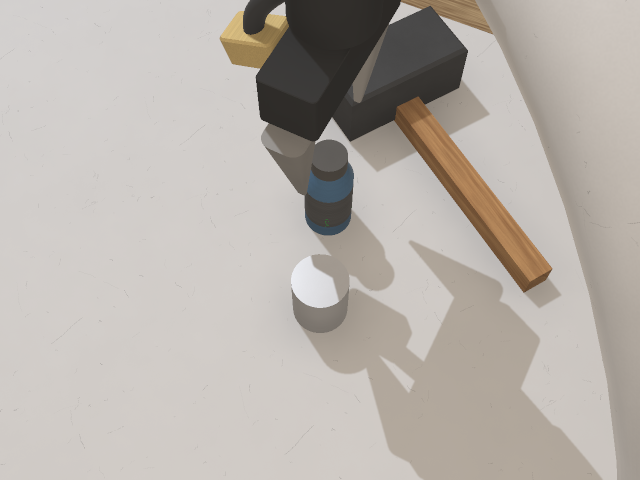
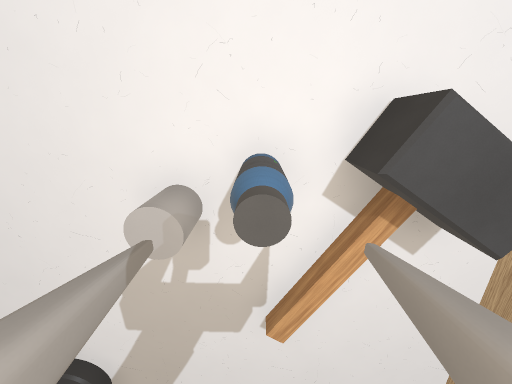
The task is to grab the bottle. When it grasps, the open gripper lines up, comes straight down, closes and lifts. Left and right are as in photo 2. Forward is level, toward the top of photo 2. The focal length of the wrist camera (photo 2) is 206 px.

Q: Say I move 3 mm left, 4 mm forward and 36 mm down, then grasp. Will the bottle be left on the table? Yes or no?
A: No

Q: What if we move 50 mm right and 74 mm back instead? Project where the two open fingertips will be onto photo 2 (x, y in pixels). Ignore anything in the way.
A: (271, 369) and (438, 373)

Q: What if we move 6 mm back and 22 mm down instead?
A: (176, 230) and (341, 232)

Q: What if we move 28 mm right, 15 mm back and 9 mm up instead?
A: (220, 293) and (444, 297)
